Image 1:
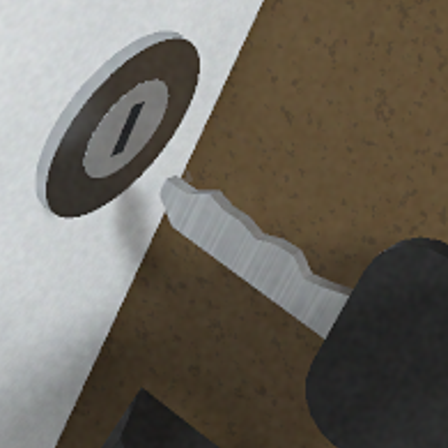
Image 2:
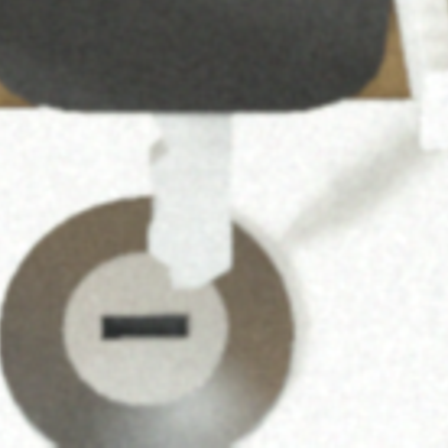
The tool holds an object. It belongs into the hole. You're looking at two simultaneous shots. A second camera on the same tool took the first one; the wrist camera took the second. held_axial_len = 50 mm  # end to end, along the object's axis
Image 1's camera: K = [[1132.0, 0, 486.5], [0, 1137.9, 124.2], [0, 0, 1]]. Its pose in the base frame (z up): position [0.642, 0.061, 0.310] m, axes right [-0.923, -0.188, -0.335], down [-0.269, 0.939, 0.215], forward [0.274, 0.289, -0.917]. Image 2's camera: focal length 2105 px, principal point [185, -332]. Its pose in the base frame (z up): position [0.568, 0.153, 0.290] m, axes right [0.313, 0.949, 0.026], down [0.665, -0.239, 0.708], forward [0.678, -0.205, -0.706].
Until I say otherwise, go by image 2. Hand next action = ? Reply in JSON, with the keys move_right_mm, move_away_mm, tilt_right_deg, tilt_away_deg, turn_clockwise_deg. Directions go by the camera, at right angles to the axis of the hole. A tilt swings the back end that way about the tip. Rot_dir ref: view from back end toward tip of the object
{"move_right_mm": -3.1, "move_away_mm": -0.6, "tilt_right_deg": 0, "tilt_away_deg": 0, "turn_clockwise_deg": -1}
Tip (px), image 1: [167, 184]
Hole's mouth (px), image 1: [127, 129]
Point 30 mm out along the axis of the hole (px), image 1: [348, 289]
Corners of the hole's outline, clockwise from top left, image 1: [132, 105], [144, 101], [122, 152], [110, 156]
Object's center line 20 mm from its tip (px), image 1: [313, 290]
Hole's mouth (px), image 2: [145, 327]
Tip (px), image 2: [185, 275]
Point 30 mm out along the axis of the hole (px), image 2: [139, 111]
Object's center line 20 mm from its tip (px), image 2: [185, 129]
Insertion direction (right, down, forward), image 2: [0.00, 0.71, 0.71]
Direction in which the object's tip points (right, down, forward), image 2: [0.00, 0.71, 0.71]
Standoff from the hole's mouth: 6.6 mm
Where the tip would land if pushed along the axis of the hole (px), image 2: [185, 318]
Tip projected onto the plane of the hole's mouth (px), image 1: [120, 150]

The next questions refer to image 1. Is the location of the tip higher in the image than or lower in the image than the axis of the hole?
Lower
